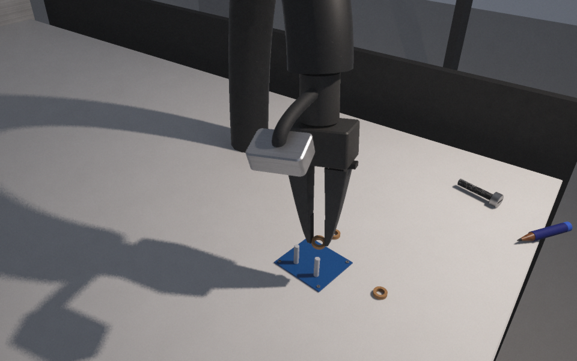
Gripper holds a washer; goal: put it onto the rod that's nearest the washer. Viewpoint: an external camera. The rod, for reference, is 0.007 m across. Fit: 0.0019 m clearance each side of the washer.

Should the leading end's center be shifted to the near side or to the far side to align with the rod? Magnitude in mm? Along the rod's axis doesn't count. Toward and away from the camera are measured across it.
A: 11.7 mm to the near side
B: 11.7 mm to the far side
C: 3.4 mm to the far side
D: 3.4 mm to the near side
C
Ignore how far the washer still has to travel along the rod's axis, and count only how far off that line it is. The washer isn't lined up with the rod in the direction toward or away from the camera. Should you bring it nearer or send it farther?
Farther
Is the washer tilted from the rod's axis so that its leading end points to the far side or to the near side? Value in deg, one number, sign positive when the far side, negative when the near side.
14
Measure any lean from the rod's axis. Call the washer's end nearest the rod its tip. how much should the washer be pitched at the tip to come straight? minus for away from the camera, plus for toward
+14°
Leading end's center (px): (318, 243)
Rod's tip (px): (317, 258)
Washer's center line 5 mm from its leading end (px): (319, 241)
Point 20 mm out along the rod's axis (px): (318, 246)
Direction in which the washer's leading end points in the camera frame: [-0.07, 0.66, 0.74]
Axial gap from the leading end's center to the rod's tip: 27.6 mm
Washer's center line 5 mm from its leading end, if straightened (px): (318, 240)
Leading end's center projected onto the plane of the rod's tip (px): (317, 260)
